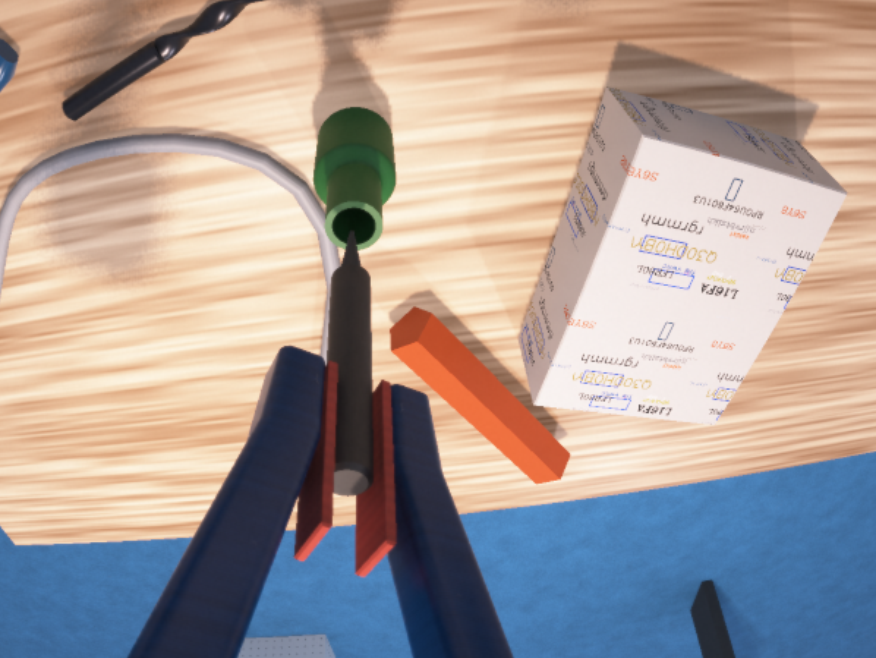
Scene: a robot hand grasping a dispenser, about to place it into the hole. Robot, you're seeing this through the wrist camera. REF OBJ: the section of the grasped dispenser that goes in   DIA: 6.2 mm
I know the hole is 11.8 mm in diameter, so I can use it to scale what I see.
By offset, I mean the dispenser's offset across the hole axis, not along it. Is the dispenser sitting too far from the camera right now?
Yes

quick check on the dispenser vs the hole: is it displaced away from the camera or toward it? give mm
away from the camera, 1 mm
